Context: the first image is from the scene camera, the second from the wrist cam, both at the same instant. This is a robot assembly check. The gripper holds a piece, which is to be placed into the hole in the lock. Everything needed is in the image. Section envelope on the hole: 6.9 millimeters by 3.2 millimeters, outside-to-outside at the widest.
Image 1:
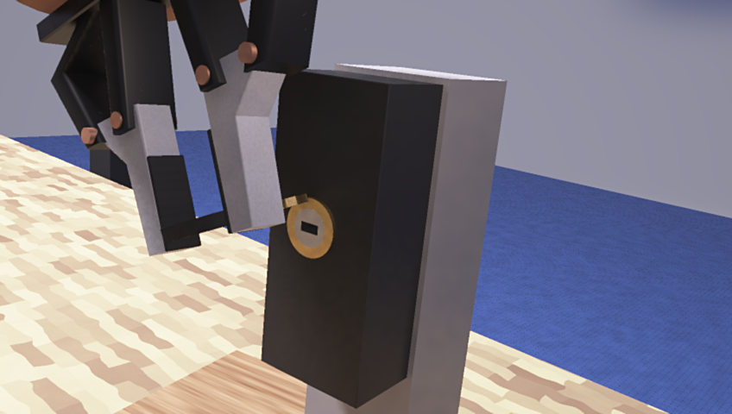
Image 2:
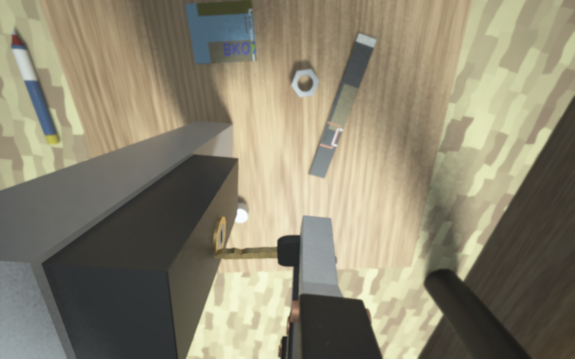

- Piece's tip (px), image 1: x=305, y=198
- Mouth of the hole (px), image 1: x=309, y=228
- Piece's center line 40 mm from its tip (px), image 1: x=212, y=222
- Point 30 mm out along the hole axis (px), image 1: x=235, y=246
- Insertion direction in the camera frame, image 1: [0.60, -0.13, 0.79]
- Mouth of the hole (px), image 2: x=221, y=236
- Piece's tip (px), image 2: x=217, y=253
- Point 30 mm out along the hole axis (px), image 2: x=284, y=241
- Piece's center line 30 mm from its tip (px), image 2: x=285, y=252
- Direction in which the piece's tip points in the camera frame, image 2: [-1.00, 0.02, -0.02]
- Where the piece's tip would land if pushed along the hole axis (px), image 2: x=216, y=253
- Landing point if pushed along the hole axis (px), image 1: x=305, y=198

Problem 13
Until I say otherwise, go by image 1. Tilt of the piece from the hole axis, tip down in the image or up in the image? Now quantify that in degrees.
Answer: Up, 2.5 deg

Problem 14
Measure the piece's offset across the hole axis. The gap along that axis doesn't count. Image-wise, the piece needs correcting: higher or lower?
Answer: Lower

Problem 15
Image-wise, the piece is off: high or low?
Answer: High

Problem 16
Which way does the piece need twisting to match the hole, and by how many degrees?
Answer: Clockwise, 25.1°

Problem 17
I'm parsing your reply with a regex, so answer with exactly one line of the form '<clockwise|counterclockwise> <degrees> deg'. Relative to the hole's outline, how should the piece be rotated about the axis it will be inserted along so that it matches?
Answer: clockwise 25.1 deg

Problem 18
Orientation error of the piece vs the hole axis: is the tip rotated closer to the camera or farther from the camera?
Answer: Farther

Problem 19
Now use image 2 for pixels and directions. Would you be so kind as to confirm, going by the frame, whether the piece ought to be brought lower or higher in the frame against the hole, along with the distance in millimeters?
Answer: Higher, 7.5 mm

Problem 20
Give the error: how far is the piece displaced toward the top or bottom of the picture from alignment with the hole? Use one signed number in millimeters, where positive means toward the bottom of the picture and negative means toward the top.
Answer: +7.5 mm

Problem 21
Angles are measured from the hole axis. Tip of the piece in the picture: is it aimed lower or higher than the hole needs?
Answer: lower
